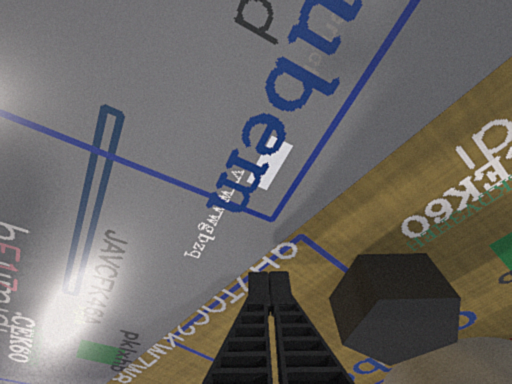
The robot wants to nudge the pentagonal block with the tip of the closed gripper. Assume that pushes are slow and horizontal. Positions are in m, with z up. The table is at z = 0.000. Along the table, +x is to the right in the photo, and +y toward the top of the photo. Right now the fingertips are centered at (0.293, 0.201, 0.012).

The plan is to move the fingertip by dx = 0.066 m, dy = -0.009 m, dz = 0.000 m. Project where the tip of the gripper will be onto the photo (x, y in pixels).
(388, 286)

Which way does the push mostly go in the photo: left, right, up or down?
right

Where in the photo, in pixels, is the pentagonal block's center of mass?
(392, 307)

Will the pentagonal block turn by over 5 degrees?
Yes

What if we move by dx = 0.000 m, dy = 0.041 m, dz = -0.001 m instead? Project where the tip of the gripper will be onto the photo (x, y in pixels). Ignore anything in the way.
(270, 212)
